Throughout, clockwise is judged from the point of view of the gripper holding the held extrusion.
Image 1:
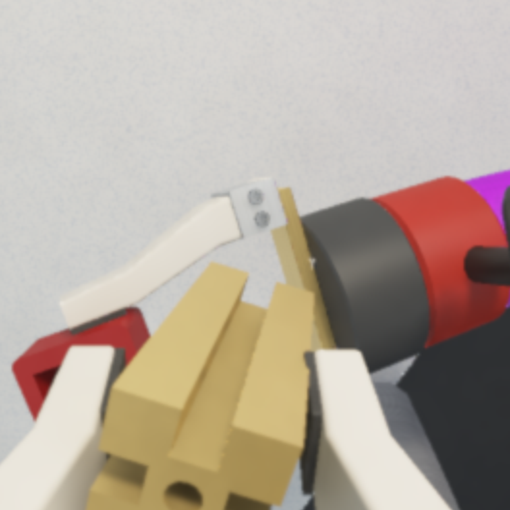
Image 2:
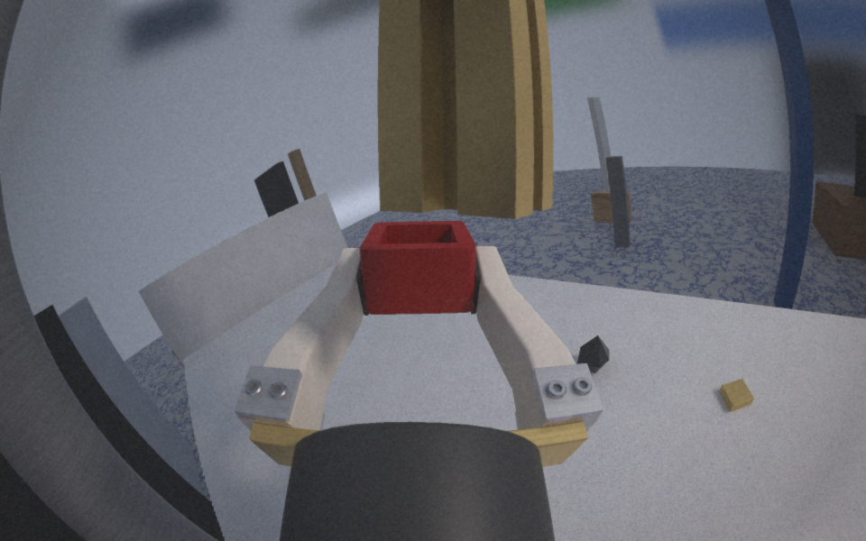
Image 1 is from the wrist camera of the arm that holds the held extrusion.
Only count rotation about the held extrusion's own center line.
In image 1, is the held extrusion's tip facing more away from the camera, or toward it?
Away

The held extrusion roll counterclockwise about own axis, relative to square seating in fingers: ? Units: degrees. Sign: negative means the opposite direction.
-15
